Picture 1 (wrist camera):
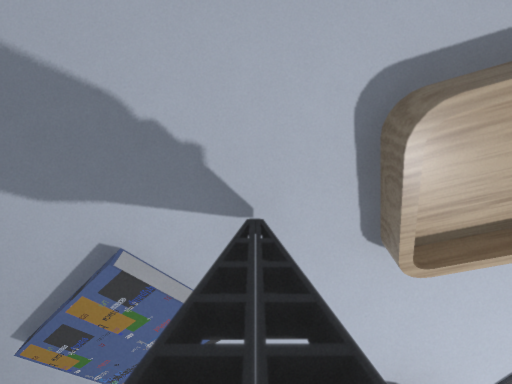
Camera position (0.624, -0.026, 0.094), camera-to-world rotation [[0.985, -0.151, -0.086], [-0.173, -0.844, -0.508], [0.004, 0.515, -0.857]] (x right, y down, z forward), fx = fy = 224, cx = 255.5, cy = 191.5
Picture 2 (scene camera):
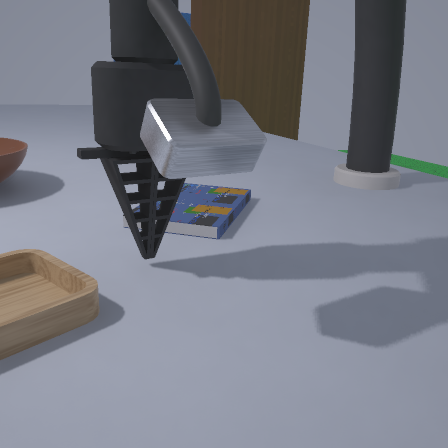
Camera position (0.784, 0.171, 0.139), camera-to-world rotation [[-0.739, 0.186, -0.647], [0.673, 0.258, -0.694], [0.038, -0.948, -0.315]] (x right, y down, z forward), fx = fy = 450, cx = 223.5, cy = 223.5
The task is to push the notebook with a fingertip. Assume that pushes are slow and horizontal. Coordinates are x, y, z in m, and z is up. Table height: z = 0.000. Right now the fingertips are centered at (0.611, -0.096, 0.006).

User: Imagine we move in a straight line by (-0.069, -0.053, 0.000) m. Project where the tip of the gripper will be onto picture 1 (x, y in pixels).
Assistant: (163, 302)

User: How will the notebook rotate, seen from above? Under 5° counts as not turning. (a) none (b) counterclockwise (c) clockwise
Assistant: a
